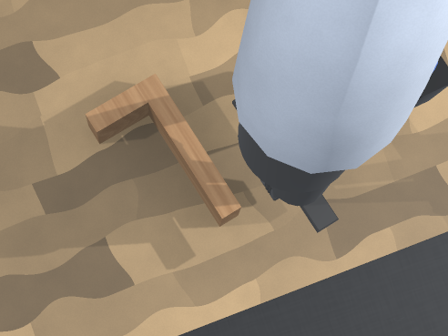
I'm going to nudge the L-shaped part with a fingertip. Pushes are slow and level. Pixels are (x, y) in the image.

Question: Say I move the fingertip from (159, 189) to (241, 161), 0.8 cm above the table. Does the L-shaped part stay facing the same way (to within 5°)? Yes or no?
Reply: No
